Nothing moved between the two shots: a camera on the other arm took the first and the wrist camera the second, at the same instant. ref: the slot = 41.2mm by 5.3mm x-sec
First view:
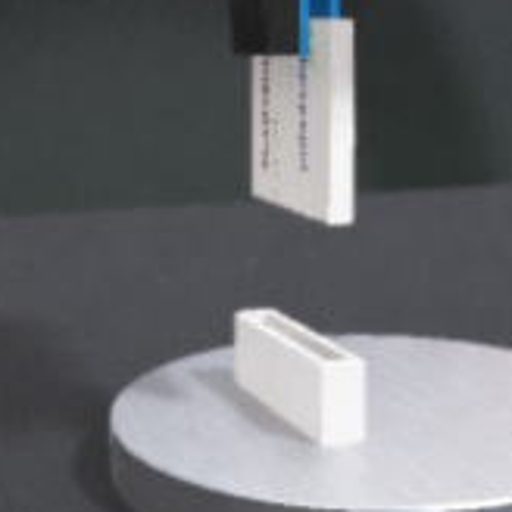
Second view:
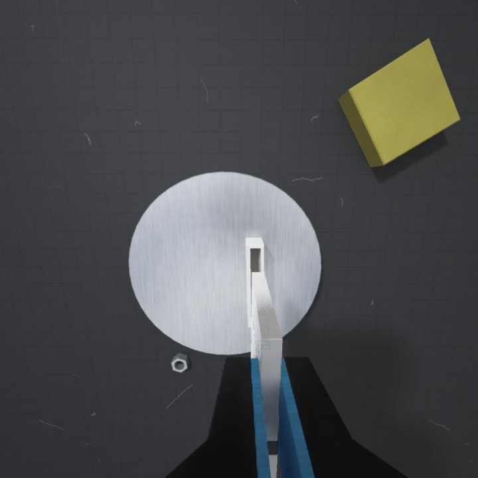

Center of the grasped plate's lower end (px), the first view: (298, 208)
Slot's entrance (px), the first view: (294, 334)
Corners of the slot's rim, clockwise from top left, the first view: (245, 313), (267, 311), (351, 359), (327, 362)
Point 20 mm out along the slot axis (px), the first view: (294, 239)
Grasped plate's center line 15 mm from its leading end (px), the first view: (298, 134)
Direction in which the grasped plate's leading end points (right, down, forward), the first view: [0.00, 0.98, 0.17]
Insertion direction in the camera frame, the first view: [0.01, 0.98, 0.18]
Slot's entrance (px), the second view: (256, 288)
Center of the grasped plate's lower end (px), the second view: (257, 320)
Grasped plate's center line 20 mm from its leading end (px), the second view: (261, 359)
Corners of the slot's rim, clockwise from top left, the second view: (250, 248), (260, 248), (261, 324), (251, 325)
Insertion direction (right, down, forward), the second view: [0.00, -0.20, 0.98]
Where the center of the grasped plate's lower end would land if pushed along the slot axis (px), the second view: (252, 290)
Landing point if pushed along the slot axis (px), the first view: (299, 332)
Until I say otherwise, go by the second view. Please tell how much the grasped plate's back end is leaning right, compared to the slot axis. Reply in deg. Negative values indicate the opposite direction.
0
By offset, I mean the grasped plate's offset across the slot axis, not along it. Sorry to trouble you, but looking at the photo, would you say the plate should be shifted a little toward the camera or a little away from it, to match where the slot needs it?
toward
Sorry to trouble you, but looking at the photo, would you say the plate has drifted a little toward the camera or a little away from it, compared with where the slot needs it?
away
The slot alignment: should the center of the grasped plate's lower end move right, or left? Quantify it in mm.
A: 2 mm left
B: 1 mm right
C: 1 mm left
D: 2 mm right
D
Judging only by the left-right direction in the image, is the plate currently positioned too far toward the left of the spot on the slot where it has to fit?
Yes
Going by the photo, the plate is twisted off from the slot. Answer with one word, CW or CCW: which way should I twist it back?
CCW
